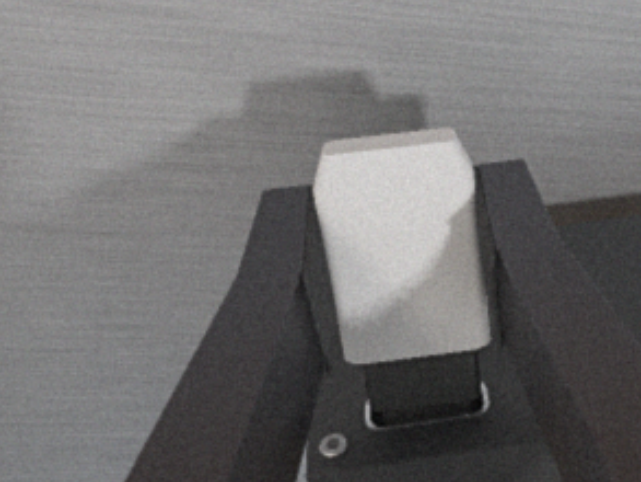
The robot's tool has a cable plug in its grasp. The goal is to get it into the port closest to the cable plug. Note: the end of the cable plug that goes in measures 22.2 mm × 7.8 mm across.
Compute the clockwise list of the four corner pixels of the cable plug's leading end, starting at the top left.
(370, 392), (479, 378), (483, 399), (369, 414)
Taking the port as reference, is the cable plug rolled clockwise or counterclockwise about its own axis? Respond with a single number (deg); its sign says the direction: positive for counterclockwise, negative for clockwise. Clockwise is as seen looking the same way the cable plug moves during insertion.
-1
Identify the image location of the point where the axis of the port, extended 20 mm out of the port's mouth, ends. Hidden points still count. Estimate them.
(414, 331)
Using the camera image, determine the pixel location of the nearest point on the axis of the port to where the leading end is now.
(425, 395)
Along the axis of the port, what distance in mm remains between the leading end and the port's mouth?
2.7 mm
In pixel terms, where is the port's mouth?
(426, 404)
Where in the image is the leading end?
(425, 395)
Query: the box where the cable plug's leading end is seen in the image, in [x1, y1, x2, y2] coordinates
[369, 378, 483, 414]
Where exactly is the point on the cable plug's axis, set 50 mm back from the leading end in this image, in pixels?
(390, 153)
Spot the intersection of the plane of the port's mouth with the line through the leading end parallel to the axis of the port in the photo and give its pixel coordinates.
(427, 405)
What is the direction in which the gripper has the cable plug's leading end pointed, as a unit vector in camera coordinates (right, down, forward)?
[0.08, 0.90, 0.43]
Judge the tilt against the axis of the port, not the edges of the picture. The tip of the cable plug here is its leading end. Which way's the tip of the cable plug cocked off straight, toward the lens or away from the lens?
Toward
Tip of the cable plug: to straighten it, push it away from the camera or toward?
Away
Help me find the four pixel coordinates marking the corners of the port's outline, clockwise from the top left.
(369, 397), (480, 380), (486, 411), (370, 429)
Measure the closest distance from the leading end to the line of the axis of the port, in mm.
0.2 mm
